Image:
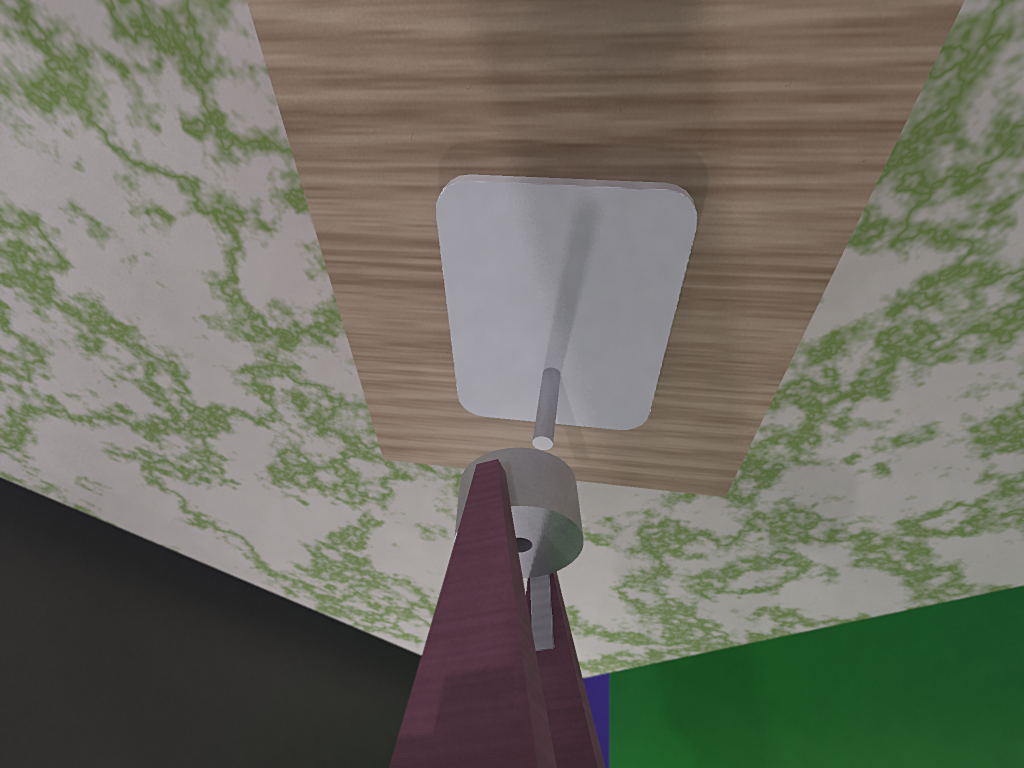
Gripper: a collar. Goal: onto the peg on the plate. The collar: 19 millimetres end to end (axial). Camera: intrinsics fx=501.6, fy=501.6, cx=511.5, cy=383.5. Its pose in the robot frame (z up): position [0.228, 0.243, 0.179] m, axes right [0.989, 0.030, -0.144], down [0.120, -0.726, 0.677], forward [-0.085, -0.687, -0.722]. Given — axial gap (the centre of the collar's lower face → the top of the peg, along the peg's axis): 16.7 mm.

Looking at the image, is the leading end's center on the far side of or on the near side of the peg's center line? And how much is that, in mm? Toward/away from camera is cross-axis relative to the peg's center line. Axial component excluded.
0.4 mm to the far side
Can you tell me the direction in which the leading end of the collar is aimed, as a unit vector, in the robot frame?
[-0.15, -0.06, -0.99]
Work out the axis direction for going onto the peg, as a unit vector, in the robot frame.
[0.00, 0.00, -1.00]
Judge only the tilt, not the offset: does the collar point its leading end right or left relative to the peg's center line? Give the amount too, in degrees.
8° left
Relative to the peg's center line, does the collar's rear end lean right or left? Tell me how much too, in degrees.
8° right
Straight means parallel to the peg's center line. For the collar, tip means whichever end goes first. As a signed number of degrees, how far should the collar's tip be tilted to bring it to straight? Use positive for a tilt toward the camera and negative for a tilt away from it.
+4°
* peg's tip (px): (542, 443)
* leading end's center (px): (517, 486)
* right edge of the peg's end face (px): (552, 445)
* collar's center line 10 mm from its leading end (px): (518, 516)
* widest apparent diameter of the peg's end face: 21 px
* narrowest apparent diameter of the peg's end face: 13 px
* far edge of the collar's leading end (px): (514, 520)
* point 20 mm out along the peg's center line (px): (535, 498)
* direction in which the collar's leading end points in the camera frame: [-0.01, -0.64, 0.76]
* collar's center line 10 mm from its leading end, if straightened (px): (512, 517)
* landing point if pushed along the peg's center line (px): (525, 441)
